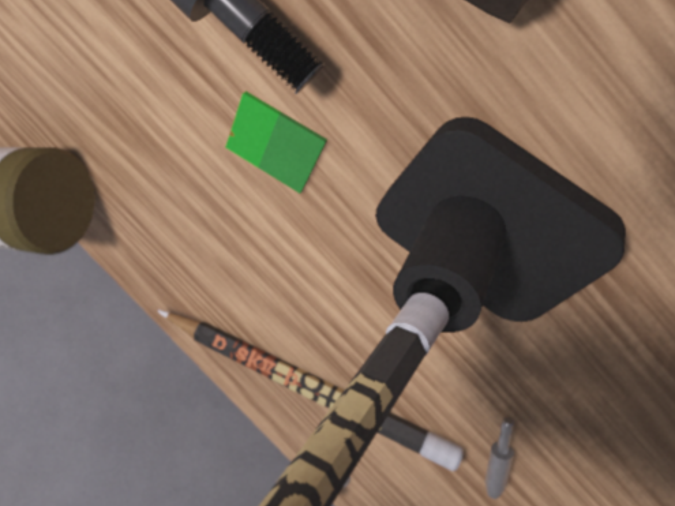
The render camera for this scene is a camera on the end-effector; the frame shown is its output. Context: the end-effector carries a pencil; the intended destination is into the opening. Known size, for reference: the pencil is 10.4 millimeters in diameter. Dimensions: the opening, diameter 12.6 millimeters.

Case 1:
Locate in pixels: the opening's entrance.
(434, 300)

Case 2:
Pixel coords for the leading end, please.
(429, 309)

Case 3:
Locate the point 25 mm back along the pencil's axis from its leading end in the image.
(386, 371)

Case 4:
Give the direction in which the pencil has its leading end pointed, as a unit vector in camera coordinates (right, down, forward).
[0.59, -0.45, 0.67]

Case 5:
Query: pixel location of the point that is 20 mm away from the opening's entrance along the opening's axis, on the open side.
(411, 355)

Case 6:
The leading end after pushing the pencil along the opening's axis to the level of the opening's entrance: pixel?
(432, 301)

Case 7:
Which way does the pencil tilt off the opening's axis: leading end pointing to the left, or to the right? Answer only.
right

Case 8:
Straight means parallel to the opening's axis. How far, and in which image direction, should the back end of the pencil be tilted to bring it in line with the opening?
7° to the right

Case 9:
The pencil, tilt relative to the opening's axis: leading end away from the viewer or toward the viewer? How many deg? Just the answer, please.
4° away

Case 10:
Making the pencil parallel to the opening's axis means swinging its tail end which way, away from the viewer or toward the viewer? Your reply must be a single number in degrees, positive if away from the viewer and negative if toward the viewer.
4

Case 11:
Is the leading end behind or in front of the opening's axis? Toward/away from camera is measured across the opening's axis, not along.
behind

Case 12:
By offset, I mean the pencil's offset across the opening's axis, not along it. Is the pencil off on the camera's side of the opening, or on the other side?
the other side

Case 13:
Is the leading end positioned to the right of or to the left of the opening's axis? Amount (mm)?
0 mm
